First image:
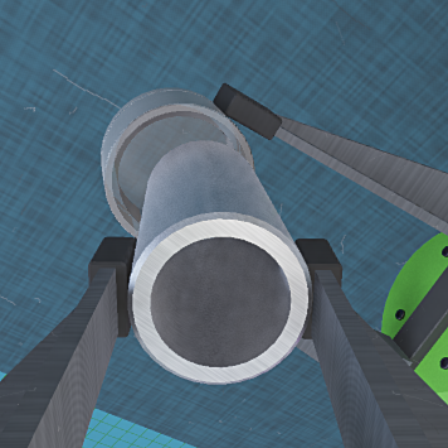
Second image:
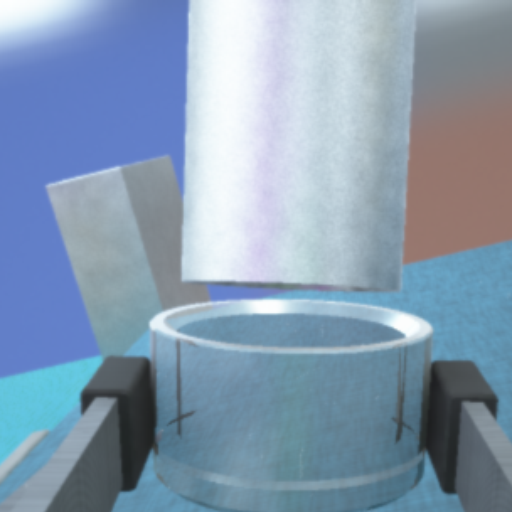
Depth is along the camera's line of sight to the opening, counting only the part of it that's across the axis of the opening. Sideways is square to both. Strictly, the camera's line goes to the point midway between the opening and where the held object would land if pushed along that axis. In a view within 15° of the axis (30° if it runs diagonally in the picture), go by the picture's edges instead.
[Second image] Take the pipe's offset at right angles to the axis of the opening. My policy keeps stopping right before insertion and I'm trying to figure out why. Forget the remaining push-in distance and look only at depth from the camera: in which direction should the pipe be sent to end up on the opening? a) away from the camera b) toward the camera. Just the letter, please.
a
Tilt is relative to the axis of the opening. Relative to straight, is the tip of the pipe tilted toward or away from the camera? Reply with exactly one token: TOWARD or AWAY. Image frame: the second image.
TOWARD
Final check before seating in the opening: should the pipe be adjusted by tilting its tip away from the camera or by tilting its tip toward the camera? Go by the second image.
It should be adjusted by tilting its tip 10° away from the camera.
